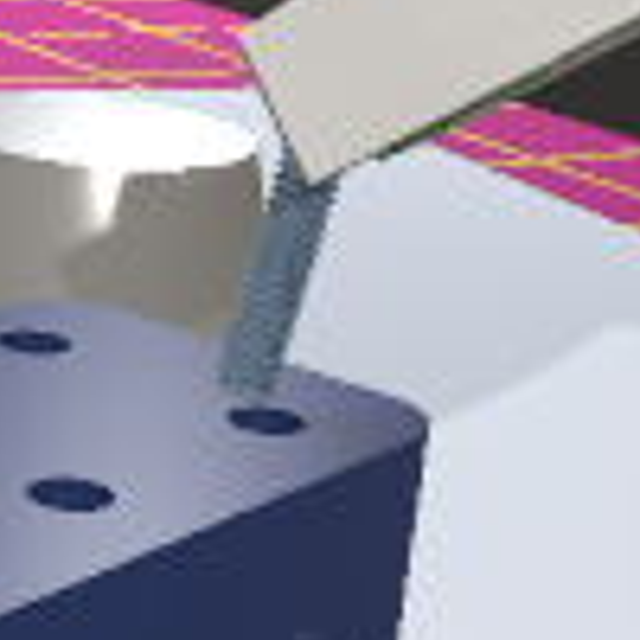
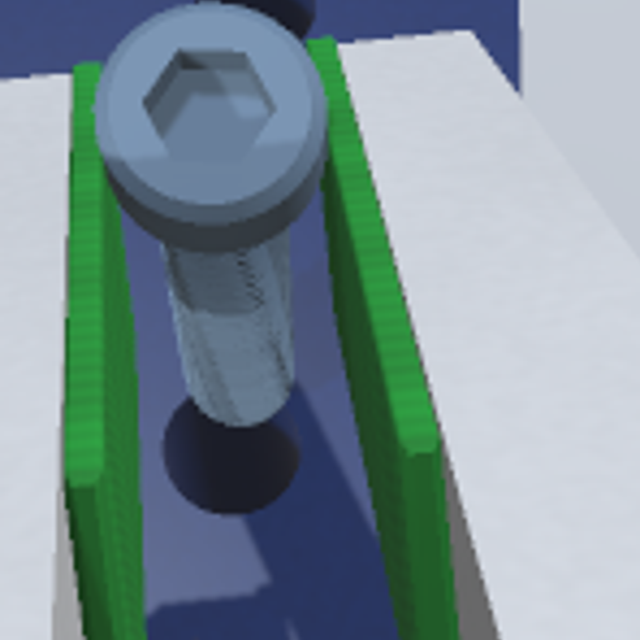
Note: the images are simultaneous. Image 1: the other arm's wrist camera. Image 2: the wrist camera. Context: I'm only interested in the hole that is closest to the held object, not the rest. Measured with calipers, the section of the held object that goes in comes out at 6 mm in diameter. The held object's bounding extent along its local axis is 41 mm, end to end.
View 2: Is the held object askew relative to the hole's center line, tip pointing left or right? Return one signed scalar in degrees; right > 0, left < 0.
-1

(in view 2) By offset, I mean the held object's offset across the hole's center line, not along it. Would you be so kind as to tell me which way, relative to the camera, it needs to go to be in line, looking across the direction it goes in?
Toward the camera

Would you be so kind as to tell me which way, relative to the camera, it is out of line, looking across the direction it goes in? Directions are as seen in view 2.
Away from the camera

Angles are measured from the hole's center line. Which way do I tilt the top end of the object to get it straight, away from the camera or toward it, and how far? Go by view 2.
Away from the camera, 11 degrees

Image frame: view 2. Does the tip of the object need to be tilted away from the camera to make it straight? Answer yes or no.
no
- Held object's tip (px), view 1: (244, 385)
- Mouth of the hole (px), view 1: (266, 420)
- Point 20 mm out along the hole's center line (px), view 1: (291, 206)
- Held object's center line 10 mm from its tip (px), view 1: (274, 286)
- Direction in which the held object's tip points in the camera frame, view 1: [-0.26, 0.85, 0.45]
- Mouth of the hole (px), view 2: (231, 447)
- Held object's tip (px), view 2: (240, 373)
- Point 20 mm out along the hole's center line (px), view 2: (200, 274)
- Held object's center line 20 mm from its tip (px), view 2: (227, 261)
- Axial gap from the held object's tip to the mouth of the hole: 2.4 mm
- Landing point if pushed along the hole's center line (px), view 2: (243, 392)
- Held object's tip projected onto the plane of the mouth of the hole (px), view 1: (241, 410)

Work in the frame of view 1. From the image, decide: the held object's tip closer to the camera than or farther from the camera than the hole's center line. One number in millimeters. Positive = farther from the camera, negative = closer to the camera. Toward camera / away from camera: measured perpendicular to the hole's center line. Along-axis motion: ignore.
2.2
